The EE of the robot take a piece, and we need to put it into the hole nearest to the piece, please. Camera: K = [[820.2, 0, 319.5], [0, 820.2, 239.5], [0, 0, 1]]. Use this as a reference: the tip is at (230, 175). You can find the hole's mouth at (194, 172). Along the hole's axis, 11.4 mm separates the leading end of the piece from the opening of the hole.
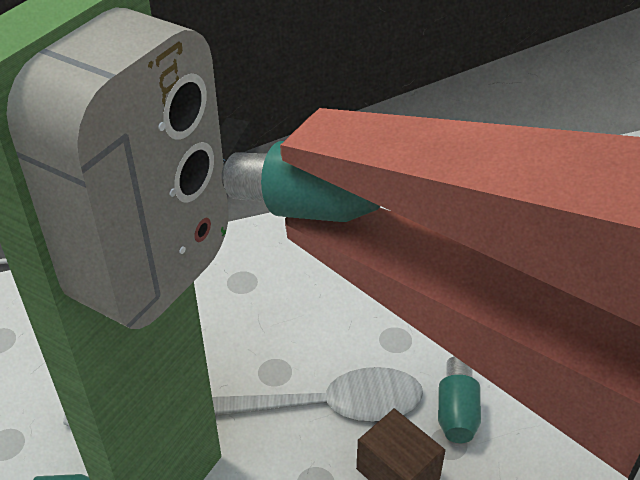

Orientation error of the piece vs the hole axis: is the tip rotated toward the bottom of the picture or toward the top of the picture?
down

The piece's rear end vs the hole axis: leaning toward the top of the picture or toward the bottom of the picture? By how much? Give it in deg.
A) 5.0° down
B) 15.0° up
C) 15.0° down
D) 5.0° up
B

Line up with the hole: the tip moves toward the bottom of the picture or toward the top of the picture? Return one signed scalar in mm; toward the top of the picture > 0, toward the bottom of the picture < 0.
-2.6

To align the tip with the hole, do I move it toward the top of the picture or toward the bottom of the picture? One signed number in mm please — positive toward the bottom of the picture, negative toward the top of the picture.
2.6

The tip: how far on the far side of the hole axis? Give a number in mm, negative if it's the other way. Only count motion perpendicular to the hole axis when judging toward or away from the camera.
-2.9

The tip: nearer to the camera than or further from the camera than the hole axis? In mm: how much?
2.9 mm nearer

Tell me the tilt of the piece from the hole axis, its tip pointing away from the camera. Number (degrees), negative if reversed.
6.4

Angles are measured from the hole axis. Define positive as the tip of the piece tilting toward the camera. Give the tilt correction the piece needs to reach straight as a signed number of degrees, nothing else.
6.4
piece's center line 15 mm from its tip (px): (285, 178)
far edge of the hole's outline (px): (206, 177)
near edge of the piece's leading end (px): (221, 172)
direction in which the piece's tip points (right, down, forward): [-0.88, -0.09, 0.47]
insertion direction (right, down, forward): [-0.85, -0.36, 0.38]
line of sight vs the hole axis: 58.1°
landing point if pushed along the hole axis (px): (192, 160)
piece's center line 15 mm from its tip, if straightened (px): (283, 196)
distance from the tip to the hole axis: 3.9 mm
